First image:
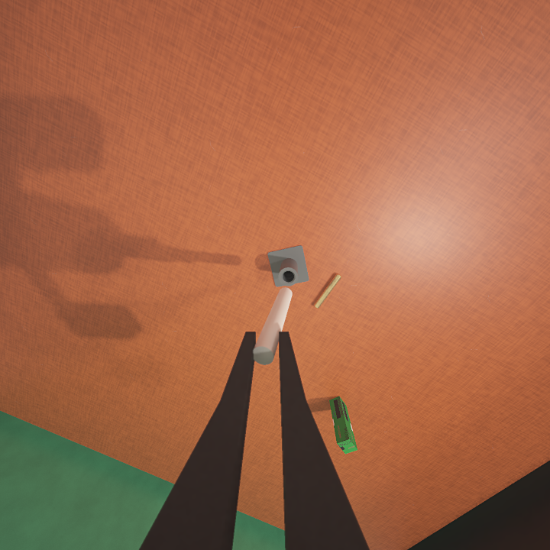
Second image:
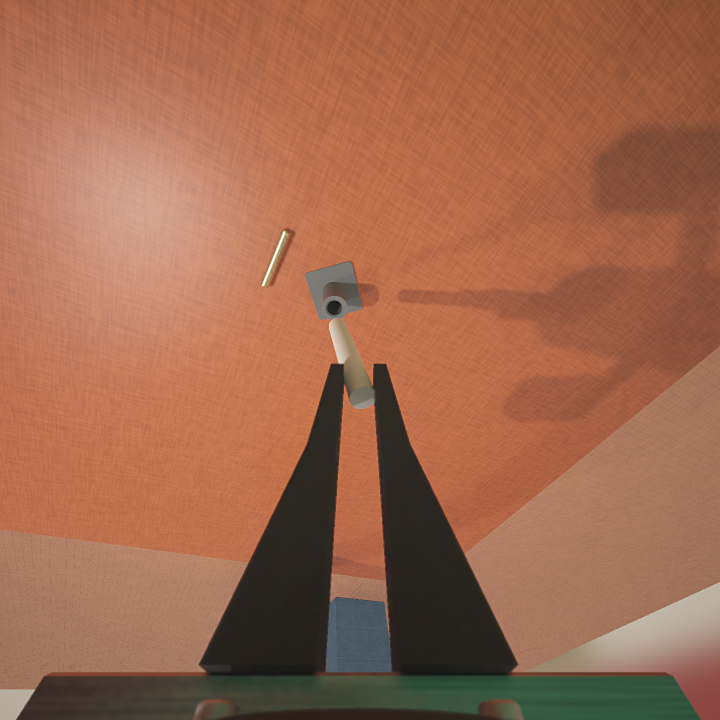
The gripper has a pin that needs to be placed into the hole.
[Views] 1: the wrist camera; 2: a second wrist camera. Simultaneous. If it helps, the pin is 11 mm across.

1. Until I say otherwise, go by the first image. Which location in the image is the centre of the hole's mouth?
[288, 277]
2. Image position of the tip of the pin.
[285, 293]
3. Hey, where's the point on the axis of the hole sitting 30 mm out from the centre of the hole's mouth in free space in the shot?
[287, 288]
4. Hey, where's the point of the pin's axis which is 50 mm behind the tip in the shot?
[273, 326]
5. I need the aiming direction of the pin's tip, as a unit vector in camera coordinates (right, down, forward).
[0.19, -0.34, 0.92]
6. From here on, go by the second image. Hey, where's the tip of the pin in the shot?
[337, 326]
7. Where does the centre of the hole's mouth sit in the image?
[334, 308]
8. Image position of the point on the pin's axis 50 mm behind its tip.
[351, 365]
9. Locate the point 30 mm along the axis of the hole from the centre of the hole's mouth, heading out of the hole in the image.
[335, 324]
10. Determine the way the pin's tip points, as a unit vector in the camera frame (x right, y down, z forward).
[-0.19, -0.49, 0.85]
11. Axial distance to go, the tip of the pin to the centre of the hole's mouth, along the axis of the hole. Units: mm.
37.3 mm
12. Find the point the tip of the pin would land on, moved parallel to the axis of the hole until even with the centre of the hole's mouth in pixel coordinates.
[336, 306]
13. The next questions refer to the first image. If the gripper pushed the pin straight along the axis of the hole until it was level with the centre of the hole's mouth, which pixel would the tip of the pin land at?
[287, 278]
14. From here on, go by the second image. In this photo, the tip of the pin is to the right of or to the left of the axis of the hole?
right
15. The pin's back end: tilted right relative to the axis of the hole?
yes
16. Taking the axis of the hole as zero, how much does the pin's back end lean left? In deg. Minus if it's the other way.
-6
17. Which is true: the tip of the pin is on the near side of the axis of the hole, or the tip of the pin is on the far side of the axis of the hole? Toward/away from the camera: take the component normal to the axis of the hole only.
near side
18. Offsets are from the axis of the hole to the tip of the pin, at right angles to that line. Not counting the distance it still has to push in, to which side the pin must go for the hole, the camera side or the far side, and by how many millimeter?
To the far side, 1.9 mm.
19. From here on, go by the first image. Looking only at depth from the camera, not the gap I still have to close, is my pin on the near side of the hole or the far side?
It's on the far side.
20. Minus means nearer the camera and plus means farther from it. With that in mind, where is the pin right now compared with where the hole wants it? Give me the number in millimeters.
+2.0 mm
